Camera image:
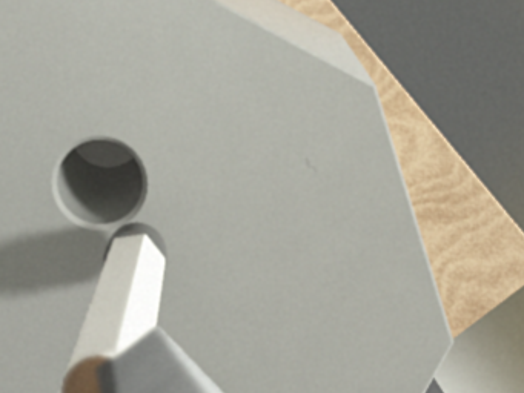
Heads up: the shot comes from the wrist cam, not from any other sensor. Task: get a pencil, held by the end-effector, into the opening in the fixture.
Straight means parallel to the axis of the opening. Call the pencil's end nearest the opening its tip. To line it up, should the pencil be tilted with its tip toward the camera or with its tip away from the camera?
Tilt it 8° with its tip toward the camera.
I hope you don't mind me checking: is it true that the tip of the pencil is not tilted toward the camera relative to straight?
Yes
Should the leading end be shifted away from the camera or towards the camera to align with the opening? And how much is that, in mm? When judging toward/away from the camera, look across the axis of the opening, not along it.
Towards, 8 mm
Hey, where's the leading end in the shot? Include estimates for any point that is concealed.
[137, 251]
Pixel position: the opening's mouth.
[99, 183]
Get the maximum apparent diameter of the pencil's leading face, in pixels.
47 px
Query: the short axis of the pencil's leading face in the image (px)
45 px
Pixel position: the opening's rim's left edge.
[56, 178]
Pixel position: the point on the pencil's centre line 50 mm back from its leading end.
[118, 323]
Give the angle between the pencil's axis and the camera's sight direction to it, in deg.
10°
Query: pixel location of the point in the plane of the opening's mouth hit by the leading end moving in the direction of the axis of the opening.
[137, 239]
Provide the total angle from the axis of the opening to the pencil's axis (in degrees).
8°
